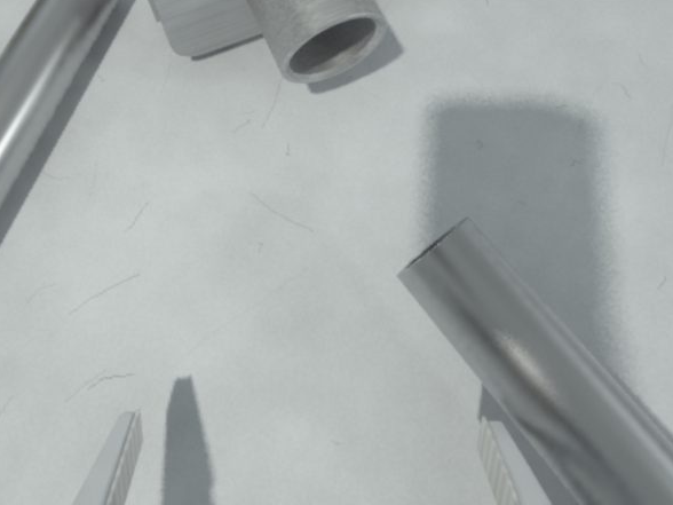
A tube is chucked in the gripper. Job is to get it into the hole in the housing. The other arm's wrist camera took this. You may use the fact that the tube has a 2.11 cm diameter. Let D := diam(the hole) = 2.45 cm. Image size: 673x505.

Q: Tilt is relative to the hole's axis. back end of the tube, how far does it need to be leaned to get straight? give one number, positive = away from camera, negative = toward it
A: -5°

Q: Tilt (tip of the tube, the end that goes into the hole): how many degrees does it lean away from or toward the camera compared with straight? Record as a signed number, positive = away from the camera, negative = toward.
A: -5°

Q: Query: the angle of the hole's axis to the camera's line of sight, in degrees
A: 66

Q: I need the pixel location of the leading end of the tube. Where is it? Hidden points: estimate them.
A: (432, 246)

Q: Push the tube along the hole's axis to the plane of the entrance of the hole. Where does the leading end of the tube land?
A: (333, 60)

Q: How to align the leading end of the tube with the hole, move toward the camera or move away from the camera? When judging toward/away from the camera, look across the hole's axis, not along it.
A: Toward

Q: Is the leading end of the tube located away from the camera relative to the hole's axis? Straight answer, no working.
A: Yes

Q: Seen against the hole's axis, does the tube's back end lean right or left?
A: Right

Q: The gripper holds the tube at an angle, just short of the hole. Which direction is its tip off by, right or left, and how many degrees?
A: Left, 13 degrees

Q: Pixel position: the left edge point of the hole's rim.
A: (293, 74)

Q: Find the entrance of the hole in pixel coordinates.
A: (335, 51)

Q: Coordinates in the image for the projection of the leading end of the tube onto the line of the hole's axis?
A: (437, 242)

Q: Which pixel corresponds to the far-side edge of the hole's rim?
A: (343, 67)

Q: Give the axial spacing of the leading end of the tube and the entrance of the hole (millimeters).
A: 51.9

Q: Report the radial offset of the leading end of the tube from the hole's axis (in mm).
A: 5.1
